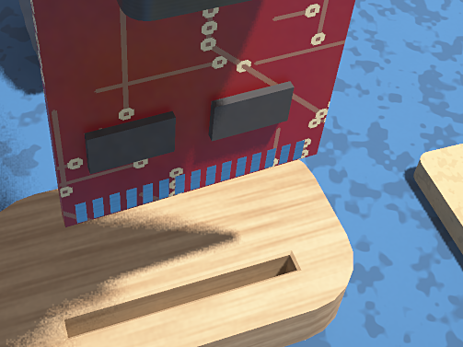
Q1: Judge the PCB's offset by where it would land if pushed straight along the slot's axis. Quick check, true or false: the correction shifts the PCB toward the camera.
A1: True

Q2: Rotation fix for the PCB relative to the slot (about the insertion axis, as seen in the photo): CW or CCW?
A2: CW

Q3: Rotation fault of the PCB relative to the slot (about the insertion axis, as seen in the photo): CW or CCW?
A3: CCW

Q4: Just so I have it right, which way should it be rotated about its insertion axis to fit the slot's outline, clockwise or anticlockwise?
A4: Clockwise
